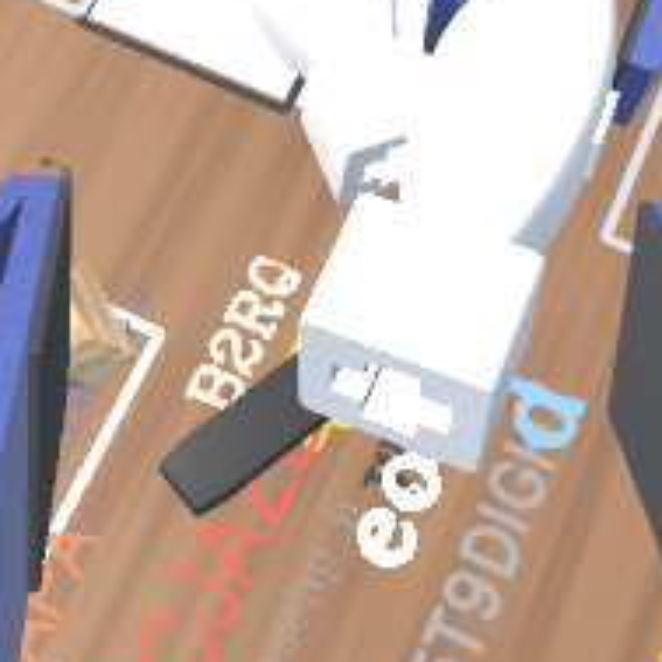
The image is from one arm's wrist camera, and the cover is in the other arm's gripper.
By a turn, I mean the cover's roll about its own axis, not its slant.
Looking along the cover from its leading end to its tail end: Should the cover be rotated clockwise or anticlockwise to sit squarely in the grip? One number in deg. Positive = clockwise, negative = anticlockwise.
6
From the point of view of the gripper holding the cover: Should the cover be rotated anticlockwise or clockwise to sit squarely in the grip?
Anticlockwise
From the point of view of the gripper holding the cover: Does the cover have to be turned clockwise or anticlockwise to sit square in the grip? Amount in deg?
6° anticlockwise
